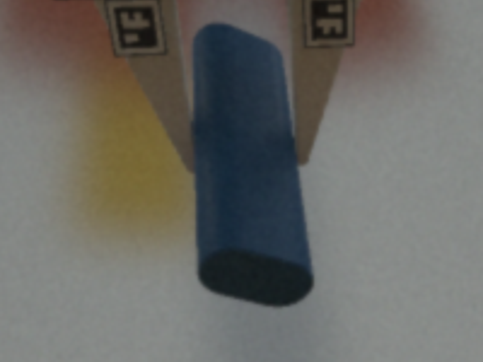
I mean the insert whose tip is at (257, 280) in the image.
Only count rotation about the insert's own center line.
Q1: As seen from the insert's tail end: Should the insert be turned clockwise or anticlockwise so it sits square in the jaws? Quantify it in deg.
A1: Clockwise, 26°
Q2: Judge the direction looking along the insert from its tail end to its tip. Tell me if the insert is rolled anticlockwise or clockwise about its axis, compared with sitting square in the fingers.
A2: Anticlockwise
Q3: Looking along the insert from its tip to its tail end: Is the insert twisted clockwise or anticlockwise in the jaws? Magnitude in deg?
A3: Clockwise, 26°
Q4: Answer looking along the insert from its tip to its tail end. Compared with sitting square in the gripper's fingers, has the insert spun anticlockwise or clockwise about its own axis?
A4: Clockwise
